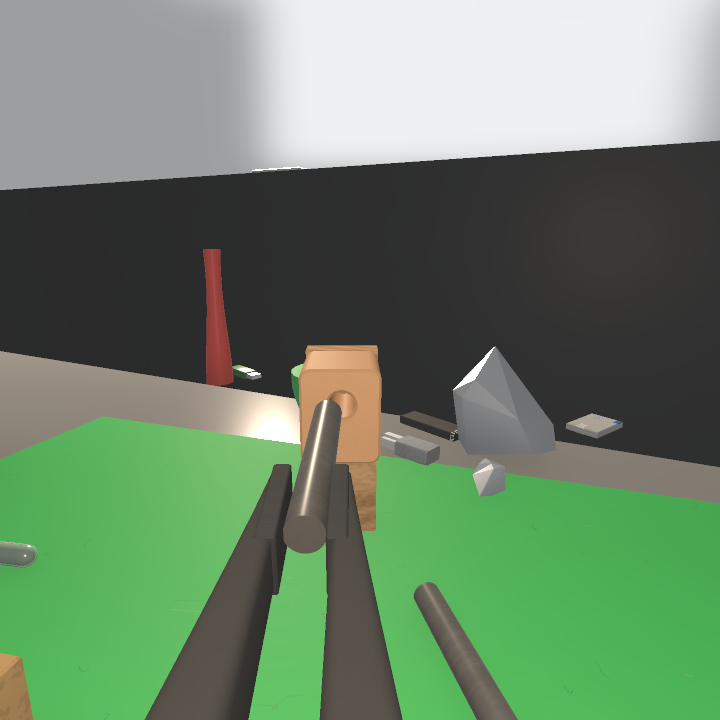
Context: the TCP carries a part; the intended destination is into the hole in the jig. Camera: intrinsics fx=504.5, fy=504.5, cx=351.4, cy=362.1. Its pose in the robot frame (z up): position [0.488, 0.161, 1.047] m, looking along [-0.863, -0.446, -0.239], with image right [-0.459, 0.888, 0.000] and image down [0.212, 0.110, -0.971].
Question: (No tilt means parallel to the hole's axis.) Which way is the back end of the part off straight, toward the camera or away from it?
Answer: Away from the camera, by 3°.
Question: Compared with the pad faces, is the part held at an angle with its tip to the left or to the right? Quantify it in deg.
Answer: 2° right
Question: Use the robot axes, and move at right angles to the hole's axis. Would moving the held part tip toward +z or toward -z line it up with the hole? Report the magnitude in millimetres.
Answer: 0.5 mm -z
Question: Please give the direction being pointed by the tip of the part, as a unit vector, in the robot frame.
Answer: [-0.90, -0.43, 0.05]
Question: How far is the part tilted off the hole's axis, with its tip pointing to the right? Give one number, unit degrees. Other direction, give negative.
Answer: +1
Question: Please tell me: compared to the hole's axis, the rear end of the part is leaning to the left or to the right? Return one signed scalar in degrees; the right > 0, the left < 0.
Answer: -1
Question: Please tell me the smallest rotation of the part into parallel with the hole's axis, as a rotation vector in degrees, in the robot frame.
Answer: [1, -3, 1]
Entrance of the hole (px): (341, 405)
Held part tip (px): (328, 412)
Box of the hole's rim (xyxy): [328, 392, 354, 418]
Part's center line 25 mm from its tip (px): (322, 439)
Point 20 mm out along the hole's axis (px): (340, 422)
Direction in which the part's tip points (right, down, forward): [0.03, -0.29, 0.96]
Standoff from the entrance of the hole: 10.6 mm
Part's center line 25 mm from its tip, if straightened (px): (324, 436)
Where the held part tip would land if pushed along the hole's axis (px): (329, 404)
